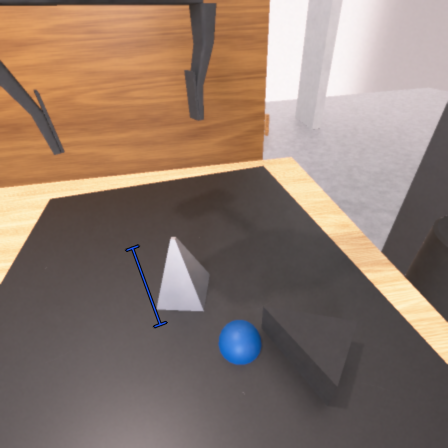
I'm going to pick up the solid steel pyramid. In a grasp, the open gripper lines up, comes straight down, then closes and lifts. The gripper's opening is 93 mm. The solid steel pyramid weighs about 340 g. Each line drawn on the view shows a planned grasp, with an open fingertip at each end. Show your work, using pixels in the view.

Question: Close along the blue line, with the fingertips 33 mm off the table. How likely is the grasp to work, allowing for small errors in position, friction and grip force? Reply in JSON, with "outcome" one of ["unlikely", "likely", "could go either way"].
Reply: Open fingertips: [132, 248] and [160, 324]
Way in: clear.
Between the pads: nothing. They close 9 mm to the side of it.
Answer: {"outcome": "unlikely"}
